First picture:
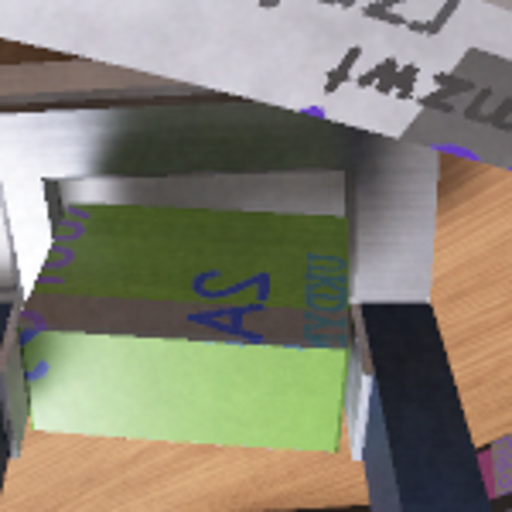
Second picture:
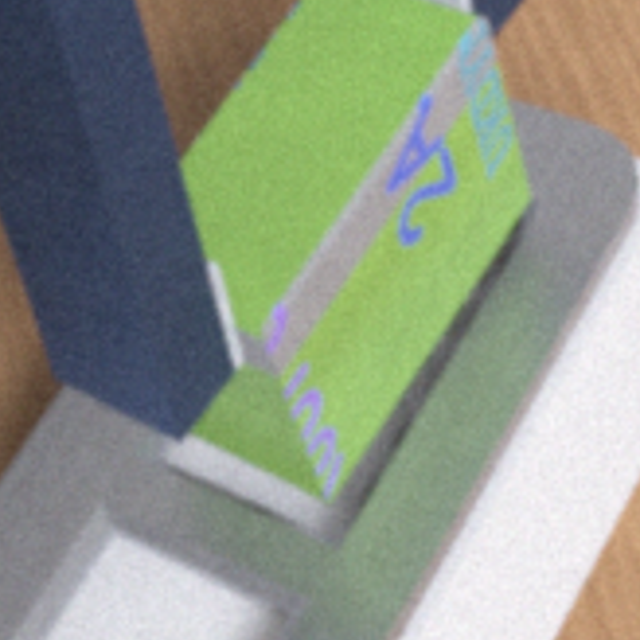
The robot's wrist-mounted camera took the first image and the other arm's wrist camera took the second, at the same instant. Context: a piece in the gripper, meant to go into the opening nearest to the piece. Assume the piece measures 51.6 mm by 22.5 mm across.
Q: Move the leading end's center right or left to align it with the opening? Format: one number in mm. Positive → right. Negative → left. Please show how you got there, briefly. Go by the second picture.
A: Leading end at [355, 315], opening at [339, 327]
Gap along the axis ≈ 3.2 mm
Pushed straight in, it lands at [358, 329]
Its miss has a component of 18.9 px right
Scale that way ≈ 7.77 px/mm
Offset = 18.9 / 7.77 = 2.4 mm
So: -2.4

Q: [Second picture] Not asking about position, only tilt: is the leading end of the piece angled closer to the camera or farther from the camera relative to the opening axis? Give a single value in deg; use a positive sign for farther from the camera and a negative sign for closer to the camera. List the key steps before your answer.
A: Leading end at [355, 315]
30 mm back along its center line: [310, 184]
If it were straight, that would be at [322, 176]
The difference has a component of 4.9 px closer to the camera
At about 6.42 px/mm, that's 4.9 / 6.42 = 0.8 mm
Its back end leans asin(0.8 / 30) = 2° that way, so its leading end points farther from the camera
So: 2

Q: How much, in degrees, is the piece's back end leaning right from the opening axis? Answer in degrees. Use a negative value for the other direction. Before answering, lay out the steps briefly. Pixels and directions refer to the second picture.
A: Leading end at [355, 315]
30 mm back along its center line: [310, 184]
If it were straight, that would be at [322, 176]
The difference has a component of 13.9 px left
At about 8.33 px/mm, that's 13.9 / 8.33 = 1.7 mm
Its back end leans asin(1.7 / 30) = 3° that way, so its leading end points right
So: -3

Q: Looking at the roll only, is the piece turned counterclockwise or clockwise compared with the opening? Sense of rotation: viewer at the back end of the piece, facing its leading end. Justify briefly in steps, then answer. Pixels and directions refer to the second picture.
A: Across its leading end, its midline runs from [255, 463] to [450, 175]
Matched to the opening, that would run from [266, 468] to [439, 171]
So it's rolled about 4° clockwise
So: clockwise
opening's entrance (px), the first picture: [202, 239]
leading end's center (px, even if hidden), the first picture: [207, 258]
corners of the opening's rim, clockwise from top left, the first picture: [53, 186], [346, 176], [345, 289], [72, 296]
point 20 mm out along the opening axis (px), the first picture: [196, 301]
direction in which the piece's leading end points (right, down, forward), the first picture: [0.11, -0.55, 0.83]
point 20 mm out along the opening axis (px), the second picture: [317, 238]
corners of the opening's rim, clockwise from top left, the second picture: [345, 149], [522, 209], [332, 530], [152, 448]
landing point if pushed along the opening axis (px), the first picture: [208, 249]

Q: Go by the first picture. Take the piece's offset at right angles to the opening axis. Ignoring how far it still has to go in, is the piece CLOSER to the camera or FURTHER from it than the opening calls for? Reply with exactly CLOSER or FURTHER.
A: FURTHER

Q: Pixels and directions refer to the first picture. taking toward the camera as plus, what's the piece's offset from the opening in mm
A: -2.2 mm
